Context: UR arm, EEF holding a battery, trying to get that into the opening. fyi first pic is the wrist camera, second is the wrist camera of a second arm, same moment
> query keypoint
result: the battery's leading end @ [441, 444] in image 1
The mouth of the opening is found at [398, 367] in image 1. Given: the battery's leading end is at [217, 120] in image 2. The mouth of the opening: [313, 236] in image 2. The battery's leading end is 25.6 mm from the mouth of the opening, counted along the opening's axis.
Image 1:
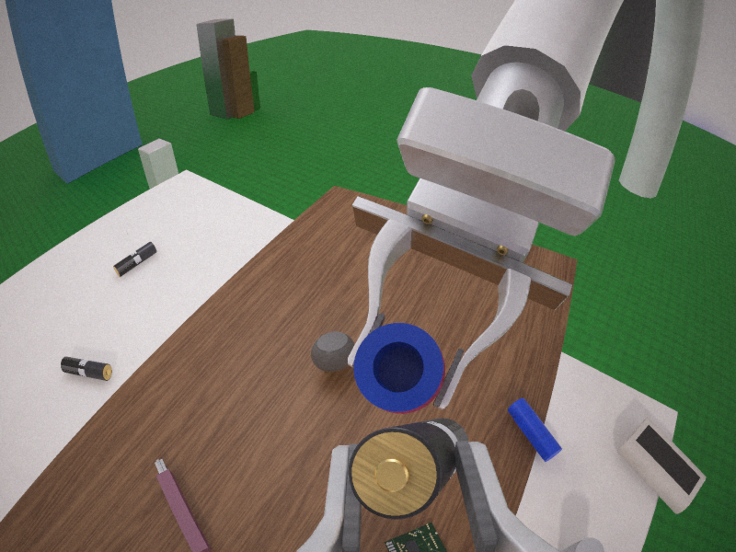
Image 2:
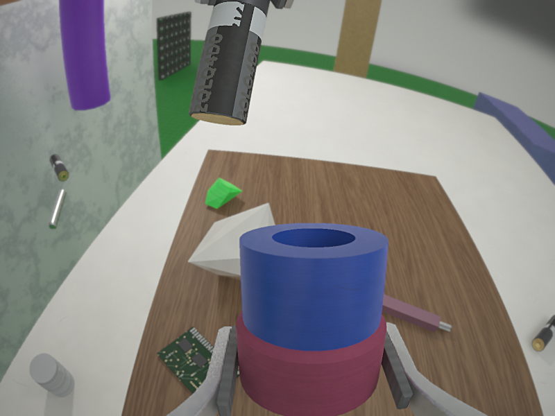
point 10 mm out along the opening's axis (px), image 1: [395, 364]
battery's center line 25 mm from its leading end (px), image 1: [424, 455]
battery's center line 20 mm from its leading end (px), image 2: [232, 45]
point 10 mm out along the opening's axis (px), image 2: [314, 186]
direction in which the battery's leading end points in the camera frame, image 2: [-0.16, 0.98, 0.10]
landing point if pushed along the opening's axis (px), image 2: [219, 223]
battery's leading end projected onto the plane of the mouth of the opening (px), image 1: [438, 435]
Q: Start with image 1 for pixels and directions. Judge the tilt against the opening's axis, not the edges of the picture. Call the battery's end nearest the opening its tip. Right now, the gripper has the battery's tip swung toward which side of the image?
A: Right
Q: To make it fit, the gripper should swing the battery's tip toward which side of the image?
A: Left
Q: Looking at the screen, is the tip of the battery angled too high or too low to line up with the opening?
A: Too low
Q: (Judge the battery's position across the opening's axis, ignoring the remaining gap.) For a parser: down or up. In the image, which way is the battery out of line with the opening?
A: down
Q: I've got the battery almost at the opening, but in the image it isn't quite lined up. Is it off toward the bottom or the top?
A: bottom
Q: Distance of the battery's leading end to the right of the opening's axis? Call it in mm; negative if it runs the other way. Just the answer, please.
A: 13.0
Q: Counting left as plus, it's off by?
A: -13.0 mm
